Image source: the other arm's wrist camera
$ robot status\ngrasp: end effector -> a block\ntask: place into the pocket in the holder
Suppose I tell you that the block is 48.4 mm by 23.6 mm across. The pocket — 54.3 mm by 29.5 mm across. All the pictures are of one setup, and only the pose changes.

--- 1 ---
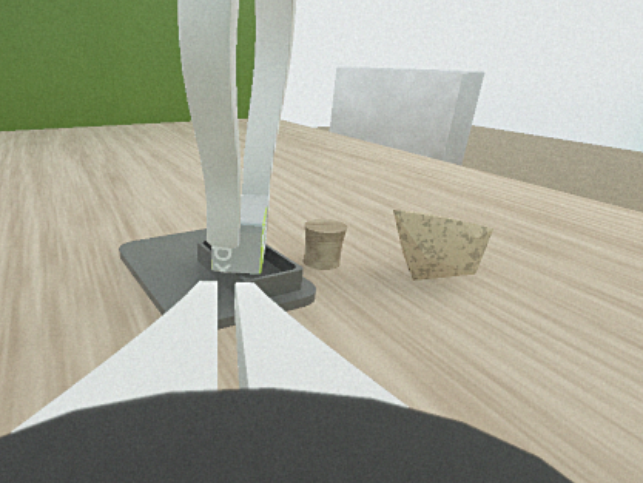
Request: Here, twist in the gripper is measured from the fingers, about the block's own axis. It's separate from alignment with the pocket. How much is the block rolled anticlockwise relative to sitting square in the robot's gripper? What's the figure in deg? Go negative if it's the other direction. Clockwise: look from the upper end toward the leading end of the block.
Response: 11

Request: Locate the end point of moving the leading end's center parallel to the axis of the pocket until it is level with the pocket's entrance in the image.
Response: (241, 255)

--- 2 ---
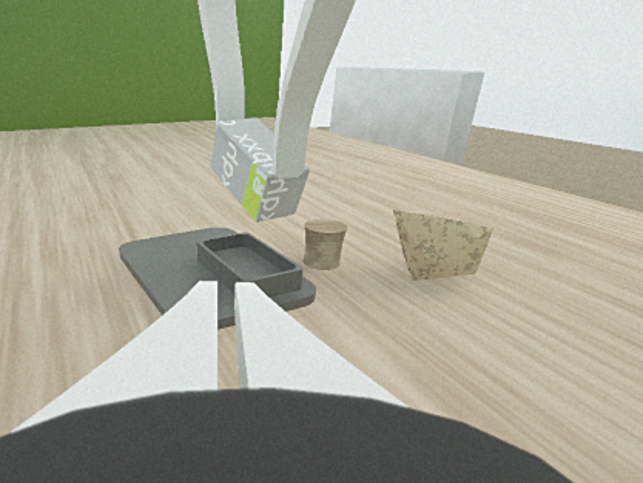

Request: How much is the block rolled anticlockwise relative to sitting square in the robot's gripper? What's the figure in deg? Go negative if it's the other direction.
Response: 3

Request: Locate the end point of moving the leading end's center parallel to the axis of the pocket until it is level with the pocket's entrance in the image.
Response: (249, 249)

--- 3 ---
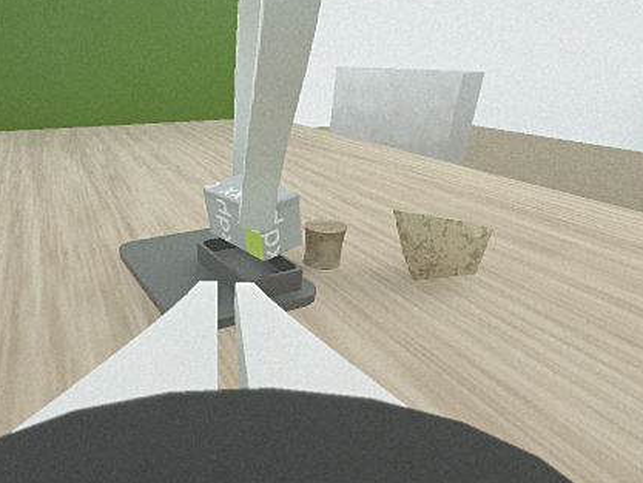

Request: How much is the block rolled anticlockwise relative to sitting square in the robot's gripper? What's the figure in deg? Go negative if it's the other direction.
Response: 29

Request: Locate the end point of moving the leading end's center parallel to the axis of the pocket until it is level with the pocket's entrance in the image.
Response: (253, 258)

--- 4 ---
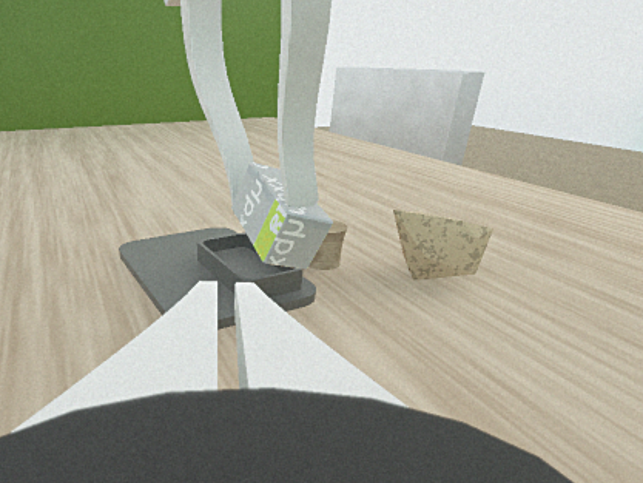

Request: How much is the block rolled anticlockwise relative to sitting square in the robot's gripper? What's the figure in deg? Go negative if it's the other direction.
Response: 1

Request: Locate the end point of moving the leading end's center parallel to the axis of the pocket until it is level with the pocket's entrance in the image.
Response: (265, 267)

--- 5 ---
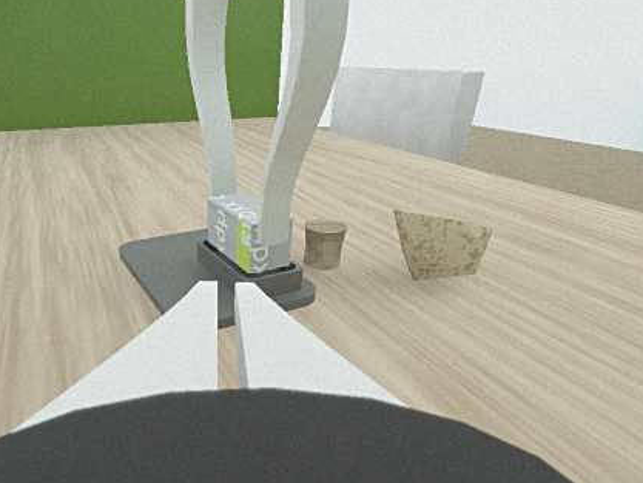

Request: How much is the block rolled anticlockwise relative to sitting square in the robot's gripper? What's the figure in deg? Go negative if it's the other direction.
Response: 0

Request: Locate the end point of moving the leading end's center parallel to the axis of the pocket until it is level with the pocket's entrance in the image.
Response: (246, 253)

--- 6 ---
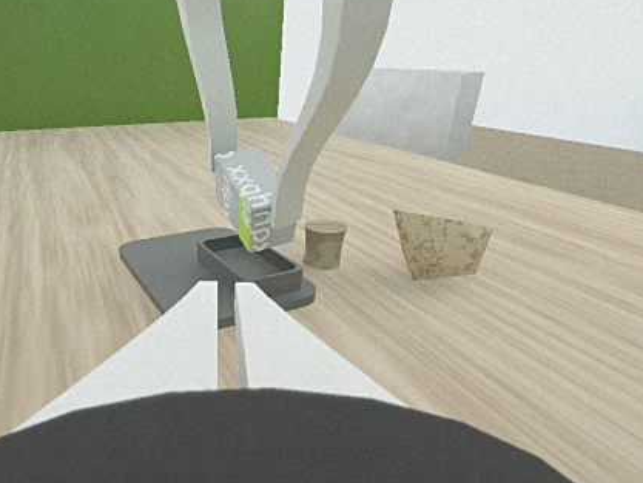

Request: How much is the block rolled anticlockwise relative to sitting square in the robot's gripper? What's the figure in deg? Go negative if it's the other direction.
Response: -11

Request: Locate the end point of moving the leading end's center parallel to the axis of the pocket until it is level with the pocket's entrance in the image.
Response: (251, 253)

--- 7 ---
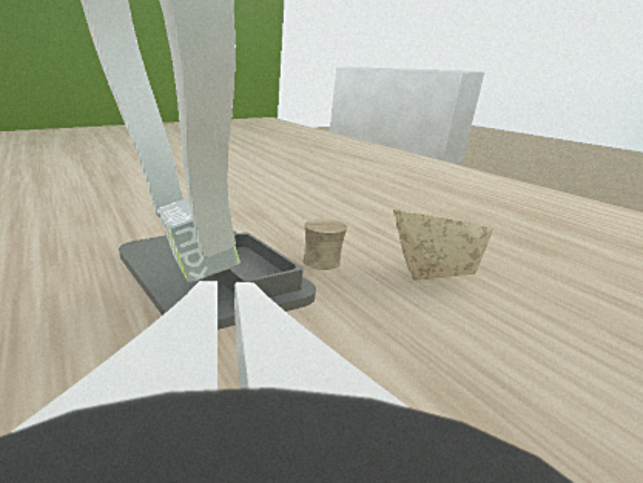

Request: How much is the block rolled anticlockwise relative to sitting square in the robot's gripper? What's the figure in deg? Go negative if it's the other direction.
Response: -10

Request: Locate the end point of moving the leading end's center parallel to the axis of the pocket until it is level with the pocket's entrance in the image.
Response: (204, 275)

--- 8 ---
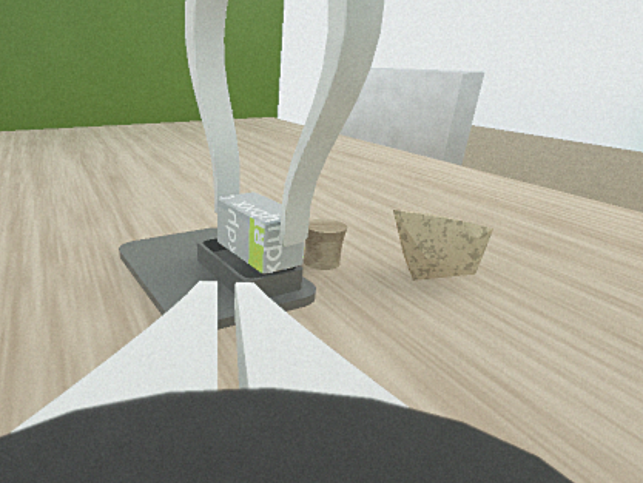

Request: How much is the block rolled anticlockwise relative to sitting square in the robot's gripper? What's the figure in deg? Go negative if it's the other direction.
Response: -7

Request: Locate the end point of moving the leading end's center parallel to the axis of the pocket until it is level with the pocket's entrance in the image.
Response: (257, 255)
